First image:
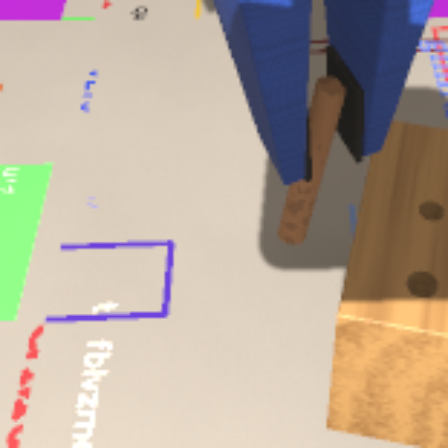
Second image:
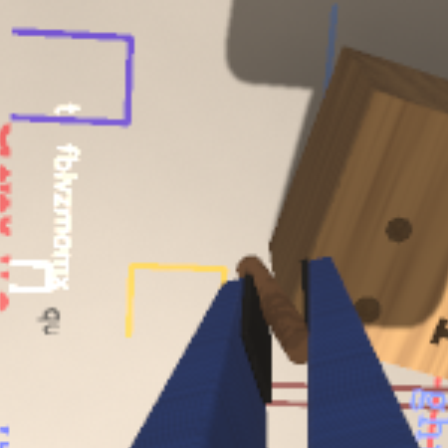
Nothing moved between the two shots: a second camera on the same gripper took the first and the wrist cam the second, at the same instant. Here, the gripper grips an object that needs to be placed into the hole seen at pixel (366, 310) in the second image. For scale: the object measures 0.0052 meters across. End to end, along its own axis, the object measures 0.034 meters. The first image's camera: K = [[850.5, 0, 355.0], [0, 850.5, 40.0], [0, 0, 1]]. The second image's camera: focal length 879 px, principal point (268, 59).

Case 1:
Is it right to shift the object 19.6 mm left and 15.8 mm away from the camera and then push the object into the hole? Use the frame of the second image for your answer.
No. That move goes the wrong way. Swing the object's back end 12° left and 4° away from the camera, pivoting on its tip. Move the object 19.6 mm right and 15.8 mm away from the camera. Then push it straight in.
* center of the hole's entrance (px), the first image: (422, 284)
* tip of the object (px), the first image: (291, 234)
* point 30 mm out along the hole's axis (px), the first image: (444, 170)
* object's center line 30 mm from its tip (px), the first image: (326, 104)
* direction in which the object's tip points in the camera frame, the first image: [-0.23, 0.84, 0.49]
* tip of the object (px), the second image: (250, 268)
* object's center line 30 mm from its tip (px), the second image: (295, 336)
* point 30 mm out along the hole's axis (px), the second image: (399, 404)
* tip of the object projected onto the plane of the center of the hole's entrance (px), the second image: (249, 260)
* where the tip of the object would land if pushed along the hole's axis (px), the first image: (291, 246)

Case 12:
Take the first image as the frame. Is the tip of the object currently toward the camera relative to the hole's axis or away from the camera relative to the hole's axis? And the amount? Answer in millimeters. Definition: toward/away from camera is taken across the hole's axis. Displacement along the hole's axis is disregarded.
away, 5.0 mm

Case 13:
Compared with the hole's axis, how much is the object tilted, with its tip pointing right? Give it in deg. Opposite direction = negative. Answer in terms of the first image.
-9

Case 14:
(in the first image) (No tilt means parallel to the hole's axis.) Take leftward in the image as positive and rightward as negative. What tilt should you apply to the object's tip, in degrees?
-9°
